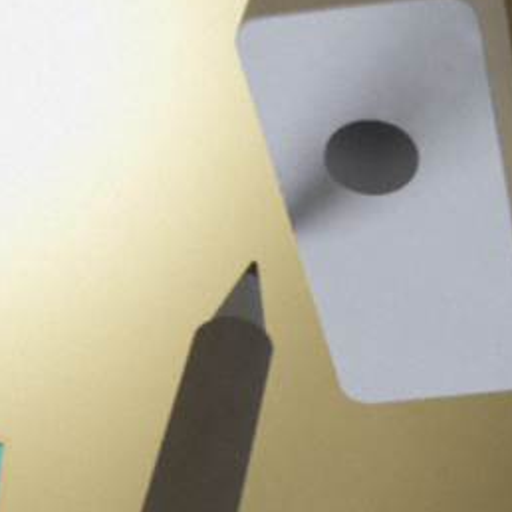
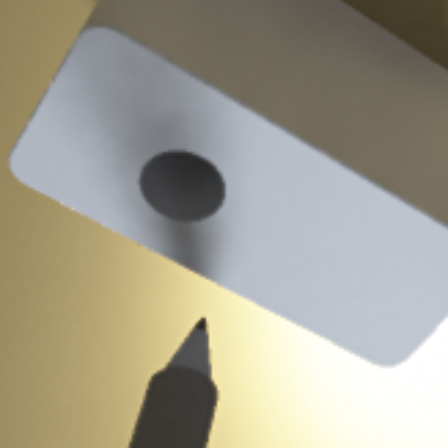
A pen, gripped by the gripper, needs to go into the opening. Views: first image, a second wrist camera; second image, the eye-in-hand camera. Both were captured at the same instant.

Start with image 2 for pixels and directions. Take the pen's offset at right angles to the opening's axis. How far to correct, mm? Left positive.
8.4 mm

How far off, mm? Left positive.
-8.4 mm

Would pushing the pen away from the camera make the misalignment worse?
Yes

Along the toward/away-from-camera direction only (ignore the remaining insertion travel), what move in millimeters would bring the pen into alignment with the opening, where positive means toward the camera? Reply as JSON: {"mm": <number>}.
{"mm": 22.7}
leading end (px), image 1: x=254, y=263
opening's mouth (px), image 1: x=371, y=158
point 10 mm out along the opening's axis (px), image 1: x=365, y=206
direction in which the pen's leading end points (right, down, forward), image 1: [0.00, -0.57, 0.82]
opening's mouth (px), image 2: x=182, y=187
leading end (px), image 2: x=203, y=319
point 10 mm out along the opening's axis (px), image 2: x=169, y=228
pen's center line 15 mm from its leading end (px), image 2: x=184, y=387
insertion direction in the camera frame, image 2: [0.00, -0.58, 0.81]
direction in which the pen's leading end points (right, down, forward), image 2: [0.01, -0.58, 0.82]
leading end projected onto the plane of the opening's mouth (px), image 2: x=204, y=313
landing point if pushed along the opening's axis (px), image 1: x=256, y=255

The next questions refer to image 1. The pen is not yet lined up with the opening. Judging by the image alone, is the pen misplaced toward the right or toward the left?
Toward the left

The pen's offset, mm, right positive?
-12.7 mm
